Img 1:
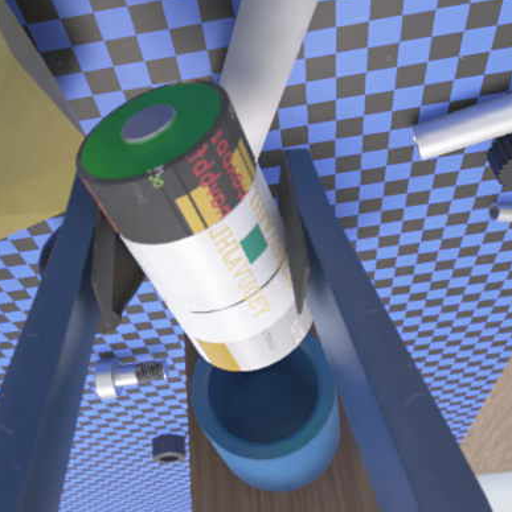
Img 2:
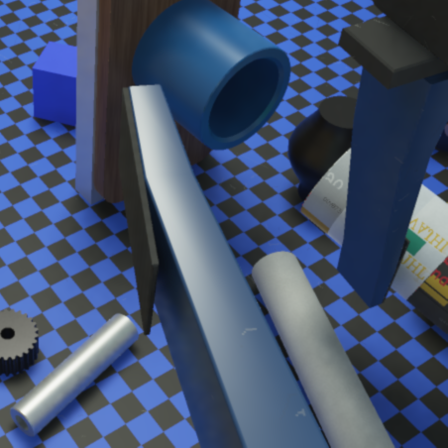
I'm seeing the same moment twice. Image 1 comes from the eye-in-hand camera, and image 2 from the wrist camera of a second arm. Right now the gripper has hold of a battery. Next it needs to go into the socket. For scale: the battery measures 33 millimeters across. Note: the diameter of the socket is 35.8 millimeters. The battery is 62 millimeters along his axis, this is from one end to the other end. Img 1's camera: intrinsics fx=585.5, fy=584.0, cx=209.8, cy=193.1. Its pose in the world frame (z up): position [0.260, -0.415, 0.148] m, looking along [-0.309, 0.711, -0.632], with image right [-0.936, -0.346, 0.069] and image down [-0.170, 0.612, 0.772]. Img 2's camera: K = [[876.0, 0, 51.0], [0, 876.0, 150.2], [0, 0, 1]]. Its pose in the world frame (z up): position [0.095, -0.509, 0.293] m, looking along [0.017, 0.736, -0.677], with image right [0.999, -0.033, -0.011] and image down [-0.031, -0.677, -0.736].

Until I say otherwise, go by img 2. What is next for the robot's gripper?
Swing the battery's tail end 16° toward the camera, pivoting on its tip. Shift the battery 3.0 mm up in the image and 2.8 mm away from the camera. Then slide it straight in.
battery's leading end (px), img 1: [252, 314]
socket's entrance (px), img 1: [261, 383]
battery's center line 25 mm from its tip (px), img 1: [216, 249]
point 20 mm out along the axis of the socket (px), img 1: [252, 358]
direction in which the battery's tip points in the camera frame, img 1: [0.37, 0.72, 0.58]
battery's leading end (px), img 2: [332, 176]
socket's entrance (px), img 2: [246, 100]
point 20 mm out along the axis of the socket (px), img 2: [284, 129]
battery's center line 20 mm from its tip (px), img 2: [379, 213]
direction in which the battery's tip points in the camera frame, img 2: [-0.68, -0.63, 0.38]
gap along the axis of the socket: 47.3 mm
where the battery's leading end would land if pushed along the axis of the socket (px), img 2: [238, 104]
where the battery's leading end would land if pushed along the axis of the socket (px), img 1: [274, 381]
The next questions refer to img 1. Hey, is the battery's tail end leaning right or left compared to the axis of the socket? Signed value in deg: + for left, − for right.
+7
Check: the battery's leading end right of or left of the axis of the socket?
right
